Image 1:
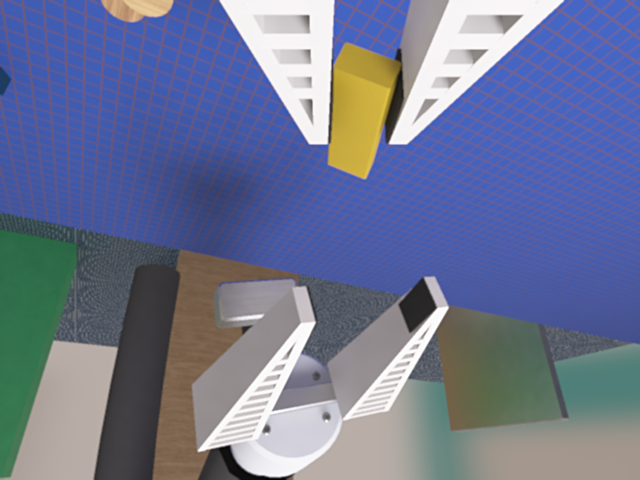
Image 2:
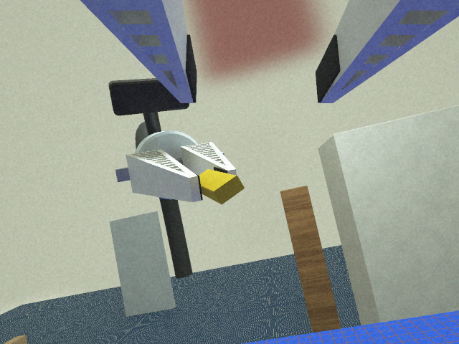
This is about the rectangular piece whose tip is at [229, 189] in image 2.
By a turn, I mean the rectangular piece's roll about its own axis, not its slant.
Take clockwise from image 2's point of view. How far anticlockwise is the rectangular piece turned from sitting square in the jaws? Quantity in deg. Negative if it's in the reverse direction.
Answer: 24

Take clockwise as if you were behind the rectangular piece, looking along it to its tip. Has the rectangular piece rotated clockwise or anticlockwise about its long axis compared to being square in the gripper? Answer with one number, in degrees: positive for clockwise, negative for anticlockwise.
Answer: 24

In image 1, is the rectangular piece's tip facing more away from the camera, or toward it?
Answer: away

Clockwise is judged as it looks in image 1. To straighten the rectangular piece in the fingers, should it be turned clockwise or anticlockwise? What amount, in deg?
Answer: anticlockwise, 24 deg
